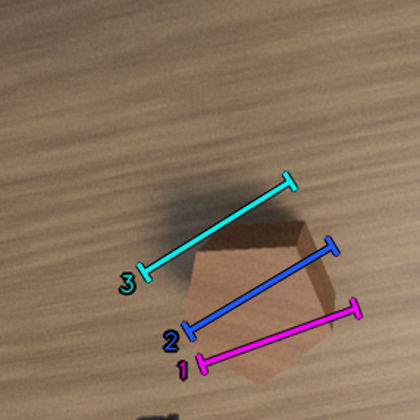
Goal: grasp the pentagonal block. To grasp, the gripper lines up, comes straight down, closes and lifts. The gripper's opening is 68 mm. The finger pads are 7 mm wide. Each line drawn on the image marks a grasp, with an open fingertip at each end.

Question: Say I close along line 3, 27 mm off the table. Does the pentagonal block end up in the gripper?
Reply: No.
